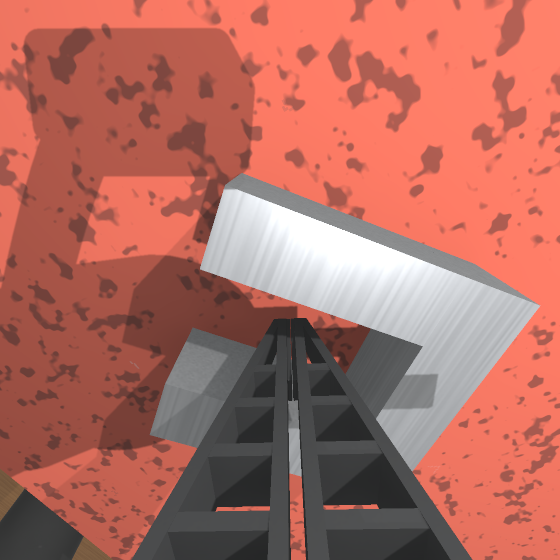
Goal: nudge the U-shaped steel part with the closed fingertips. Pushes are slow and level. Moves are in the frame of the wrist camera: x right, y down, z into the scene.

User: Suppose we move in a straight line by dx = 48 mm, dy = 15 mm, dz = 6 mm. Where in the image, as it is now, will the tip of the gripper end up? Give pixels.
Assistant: (418, 365)

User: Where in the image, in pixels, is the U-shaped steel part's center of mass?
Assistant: (335, 350)

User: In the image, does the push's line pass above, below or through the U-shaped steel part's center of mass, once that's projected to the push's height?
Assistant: Through it

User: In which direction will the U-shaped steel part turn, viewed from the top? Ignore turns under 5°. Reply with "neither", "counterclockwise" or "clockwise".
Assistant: neither

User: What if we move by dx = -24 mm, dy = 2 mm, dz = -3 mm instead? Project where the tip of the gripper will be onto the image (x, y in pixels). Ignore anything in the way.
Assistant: (221, 335)
